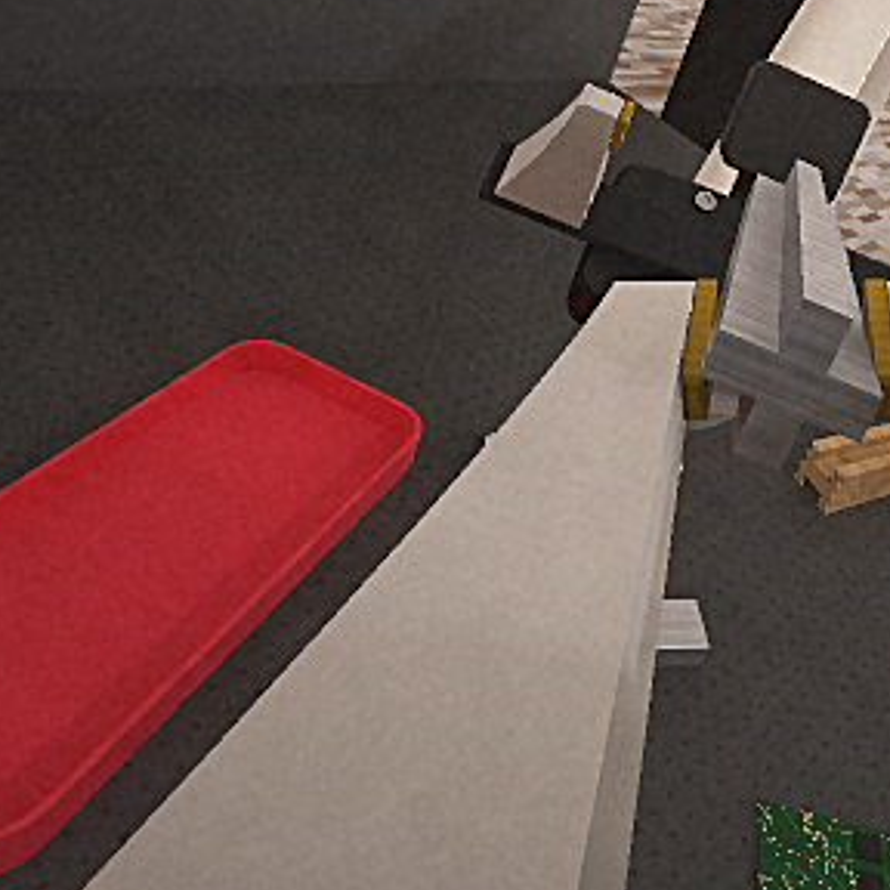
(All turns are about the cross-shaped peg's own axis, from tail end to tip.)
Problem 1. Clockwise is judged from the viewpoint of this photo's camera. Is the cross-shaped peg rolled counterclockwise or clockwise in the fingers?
Clockwise
